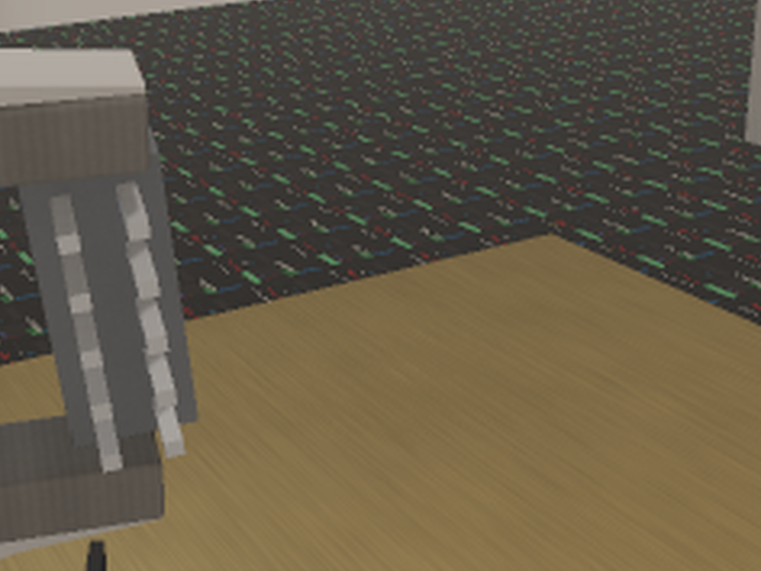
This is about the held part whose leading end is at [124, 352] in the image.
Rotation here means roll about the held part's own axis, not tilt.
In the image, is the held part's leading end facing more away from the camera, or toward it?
toward

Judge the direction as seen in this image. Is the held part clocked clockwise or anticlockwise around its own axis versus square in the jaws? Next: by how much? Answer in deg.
5.7° anticlockwise

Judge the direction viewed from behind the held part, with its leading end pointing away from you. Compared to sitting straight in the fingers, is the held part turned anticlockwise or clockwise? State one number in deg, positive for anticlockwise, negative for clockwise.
-5.7
